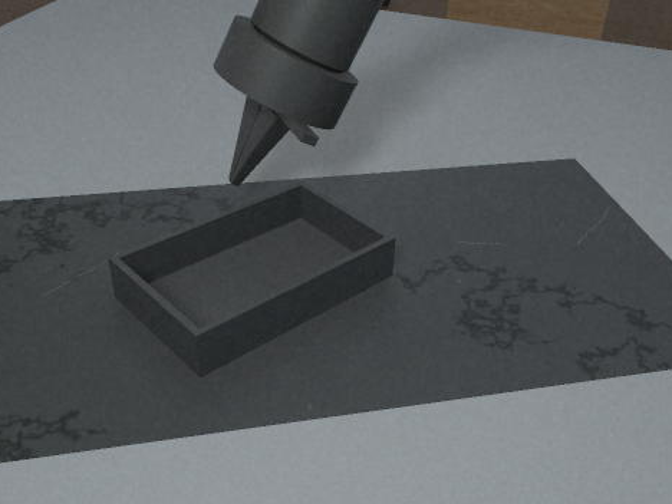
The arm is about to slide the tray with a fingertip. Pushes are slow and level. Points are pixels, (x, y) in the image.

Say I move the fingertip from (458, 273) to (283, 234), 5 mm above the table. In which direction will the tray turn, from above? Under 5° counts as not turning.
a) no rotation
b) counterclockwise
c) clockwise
b

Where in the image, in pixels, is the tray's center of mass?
(257, 273)

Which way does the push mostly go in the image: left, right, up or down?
left
